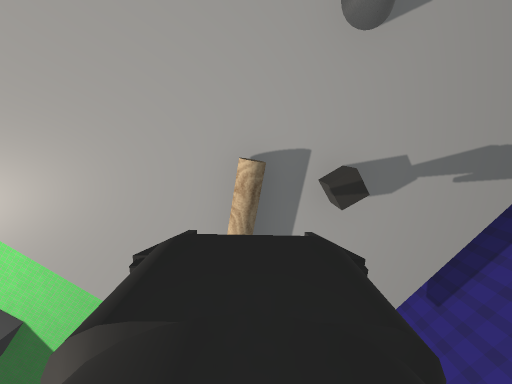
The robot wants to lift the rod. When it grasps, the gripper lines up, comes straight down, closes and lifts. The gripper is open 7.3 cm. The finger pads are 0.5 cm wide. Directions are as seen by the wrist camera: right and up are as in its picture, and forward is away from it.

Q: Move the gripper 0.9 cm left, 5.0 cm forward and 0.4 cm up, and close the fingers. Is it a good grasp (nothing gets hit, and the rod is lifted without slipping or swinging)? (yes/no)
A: no
